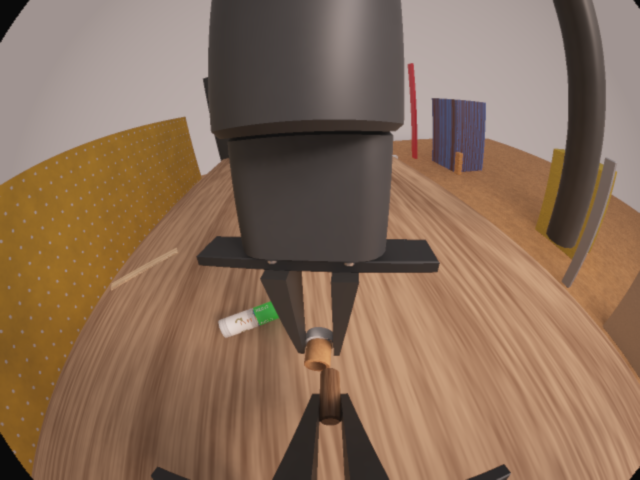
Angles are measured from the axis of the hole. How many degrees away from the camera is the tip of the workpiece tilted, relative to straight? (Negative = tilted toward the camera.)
12°

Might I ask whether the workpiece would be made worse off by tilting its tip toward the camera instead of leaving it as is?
No

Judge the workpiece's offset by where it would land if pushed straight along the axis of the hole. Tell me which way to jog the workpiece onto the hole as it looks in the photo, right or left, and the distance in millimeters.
Left, 8.1 millimeters

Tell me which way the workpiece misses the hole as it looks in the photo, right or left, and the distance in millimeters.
Right, 8.1 millimeters

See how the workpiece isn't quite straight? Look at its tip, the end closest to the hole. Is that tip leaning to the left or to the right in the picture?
Left
